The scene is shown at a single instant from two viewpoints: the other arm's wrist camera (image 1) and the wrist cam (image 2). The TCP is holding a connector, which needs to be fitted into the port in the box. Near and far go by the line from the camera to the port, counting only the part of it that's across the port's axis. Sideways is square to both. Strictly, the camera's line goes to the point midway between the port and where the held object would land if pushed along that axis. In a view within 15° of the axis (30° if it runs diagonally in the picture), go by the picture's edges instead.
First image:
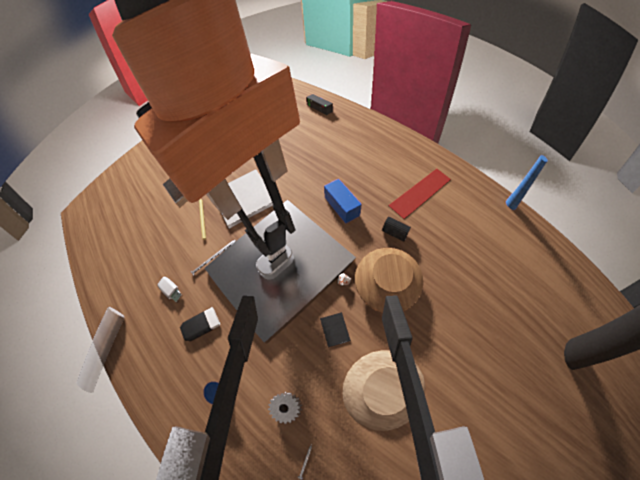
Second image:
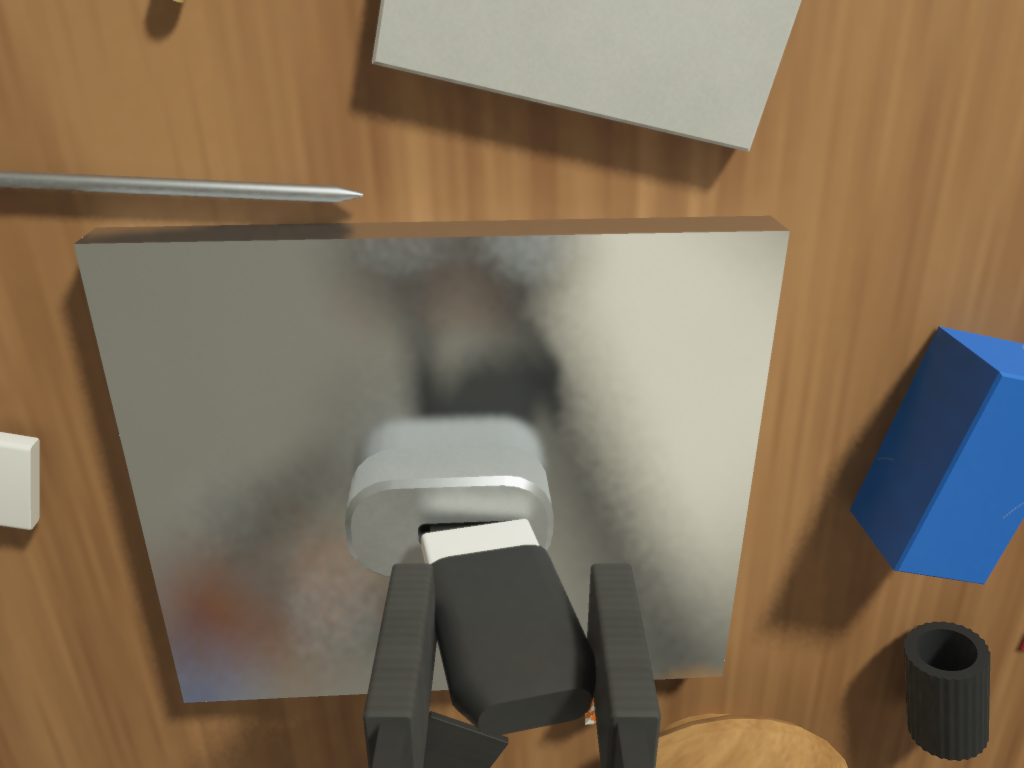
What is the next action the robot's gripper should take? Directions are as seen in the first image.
Tilt the connector's tail end 10° to the left and 4° toward the viewer, pivoting on its tip. Shift the connector 1.0 mm toward the viewer. Then guide it straight in.
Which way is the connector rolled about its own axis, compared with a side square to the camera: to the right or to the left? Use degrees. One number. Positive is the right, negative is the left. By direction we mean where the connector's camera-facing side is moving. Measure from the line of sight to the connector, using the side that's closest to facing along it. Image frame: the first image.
+35
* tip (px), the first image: (276, 253)
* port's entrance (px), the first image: (277, 255)
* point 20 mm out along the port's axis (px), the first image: (273, 246)
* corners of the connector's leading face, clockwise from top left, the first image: (267, 258), (283, 246), (286, 249), (270, 261)
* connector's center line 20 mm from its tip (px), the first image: (275, 242)
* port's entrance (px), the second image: (474, 532)
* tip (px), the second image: (475, 535)
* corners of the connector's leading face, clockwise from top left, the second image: (420, 533), (528, 517), (528, 537), (421, 553)
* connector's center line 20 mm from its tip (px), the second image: (497, 600)
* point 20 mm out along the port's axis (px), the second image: (476, 598)
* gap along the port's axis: 2.1 mm
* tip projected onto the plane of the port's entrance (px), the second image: (475, 529)
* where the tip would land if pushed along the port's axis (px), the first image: (277, 254)
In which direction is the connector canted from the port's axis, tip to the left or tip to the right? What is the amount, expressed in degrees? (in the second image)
10° left
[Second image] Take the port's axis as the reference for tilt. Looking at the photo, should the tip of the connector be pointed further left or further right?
It should be pointed further right.
